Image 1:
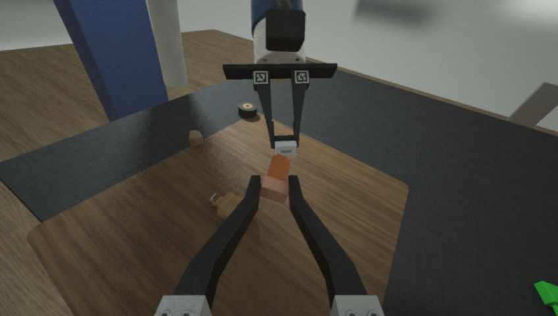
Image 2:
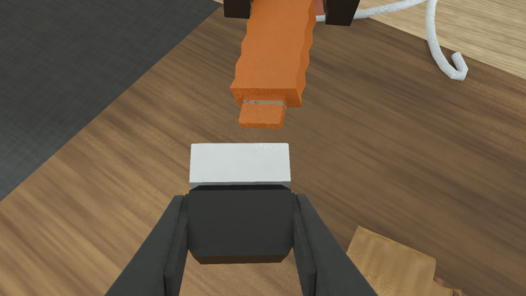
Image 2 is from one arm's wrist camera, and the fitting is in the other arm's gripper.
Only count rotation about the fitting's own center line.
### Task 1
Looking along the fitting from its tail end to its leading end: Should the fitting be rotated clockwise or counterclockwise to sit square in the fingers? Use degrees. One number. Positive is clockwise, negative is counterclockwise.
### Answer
-18
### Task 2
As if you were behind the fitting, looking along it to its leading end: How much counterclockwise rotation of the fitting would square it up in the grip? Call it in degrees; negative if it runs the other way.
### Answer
18
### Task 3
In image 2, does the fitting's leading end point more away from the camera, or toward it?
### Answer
toward
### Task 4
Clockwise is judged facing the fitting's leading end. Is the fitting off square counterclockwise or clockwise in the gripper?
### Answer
counterclockwise
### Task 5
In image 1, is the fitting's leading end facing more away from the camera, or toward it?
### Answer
away
